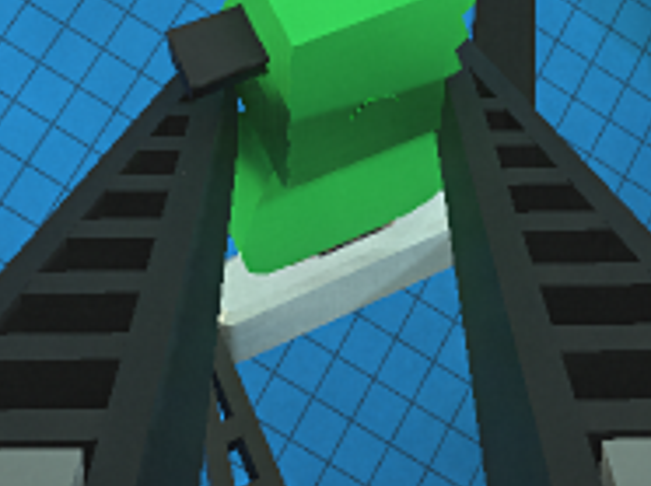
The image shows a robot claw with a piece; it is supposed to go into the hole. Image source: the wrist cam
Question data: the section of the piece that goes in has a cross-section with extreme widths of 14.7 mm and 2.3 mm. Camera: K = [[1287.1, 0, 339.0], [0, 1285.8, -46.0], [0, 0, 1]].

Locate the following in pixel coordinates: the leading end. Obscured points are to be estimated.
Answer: (322, 245)

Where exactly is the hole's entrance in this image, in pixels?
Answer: (352, 233)

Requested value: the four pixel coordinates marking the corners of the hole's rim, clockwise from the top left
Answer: (306, 242), (388, 207), (397, 223), (315, 259)

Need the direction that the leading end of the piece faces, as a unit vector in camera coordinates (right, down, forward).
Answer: [-0.04, 0.59, 0.81]

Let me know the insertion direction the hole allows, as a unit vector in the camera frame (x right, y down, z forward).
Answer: [0.01, 0.67, 0.74]

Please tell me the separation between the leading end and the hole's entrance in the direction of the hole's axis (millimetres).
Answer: 8 mm

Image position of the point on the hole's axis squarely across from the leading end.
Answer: (352, 208)

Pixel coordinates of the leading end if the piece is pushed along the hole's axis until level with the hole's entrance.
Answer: (323, 270)

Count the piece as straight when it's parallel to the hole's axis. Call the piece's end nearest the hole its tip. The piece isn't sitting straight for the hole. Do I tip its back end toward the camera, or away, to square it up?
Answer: Away

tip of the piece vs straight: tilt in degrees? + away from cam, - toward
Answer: +6°

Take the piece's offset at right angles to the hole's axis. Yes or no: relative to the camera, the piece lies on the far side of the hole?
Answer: No

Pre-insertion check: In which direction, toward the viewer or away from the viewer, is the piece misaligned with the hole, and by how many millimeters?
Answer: Toward the viewer, 7 mm

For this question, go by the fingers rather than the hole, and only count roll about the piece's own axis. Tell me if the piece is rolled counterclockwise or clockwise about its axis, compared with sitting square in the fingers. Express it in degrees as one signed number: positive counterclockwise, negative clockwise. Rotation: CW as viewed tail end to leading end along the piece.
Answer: 25

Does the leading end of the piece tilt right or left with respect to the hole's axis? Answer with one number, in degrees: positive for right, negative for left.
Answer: -3

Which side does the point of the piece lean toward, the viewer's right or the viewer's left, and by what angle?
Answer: The viewer's left, 3°

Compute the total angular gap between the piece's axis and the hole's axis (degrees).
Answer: 7°
